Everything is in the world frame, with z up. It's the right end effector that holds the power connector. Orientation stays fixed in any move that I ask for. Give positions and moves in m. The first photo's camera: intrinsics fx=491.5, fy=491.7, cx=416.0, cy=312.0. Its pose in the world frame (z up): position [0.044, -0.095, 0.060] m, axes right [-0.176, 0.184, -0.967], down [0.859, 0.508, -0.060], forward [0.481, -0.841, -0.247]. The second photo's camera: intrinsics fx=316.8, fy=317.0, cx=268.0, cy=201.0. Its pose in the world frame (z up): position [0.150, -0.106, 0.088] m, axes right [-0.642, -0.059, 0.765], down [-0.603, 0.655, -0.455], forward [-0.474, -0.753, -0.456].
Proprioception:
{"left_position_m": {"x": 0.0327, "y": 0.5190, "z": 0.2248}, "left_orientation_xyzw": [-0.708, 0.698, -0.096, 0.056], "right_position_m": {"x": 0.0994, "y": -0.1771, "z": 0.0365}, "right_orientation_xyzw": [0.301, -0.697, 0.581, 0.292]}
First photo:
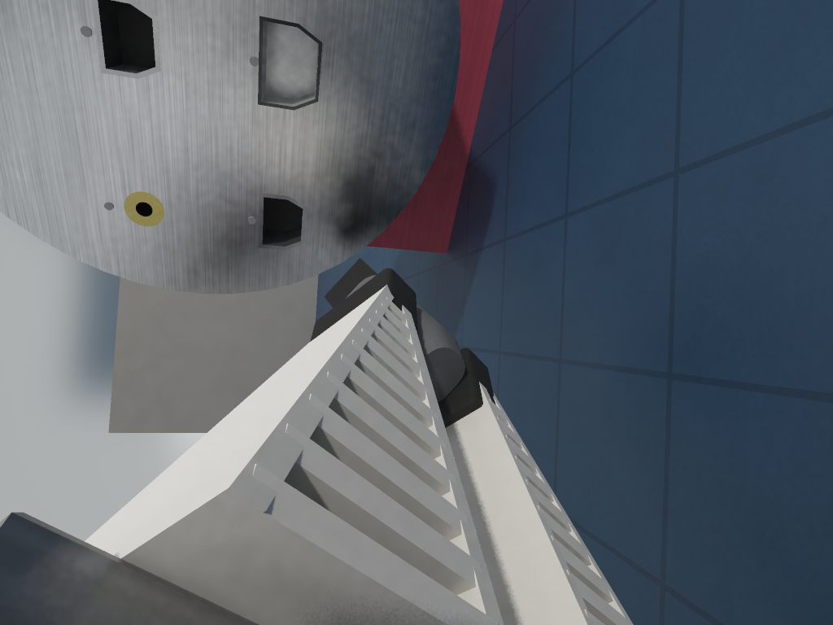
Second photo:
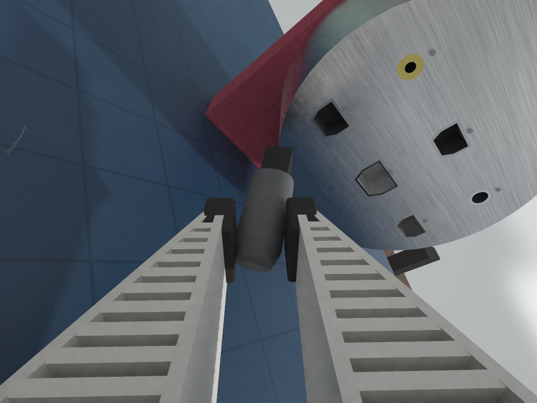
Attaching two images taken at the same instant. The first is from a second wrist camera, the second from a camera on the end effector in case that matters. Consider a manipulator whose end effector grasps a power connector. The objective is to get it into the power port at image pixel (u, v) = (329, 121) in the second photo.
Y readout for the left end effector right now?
0.5190 m
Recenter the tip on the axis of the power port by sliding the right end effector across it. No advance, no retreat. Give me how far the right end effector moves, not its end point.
{"x": -0.0081, "y": 0.0000, "z": 0.0188}
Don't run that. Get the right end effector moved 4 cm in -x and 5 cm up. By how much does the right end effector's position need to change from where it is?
{"x": -0.0400, "y": 0.0000, "z": 0.0500}
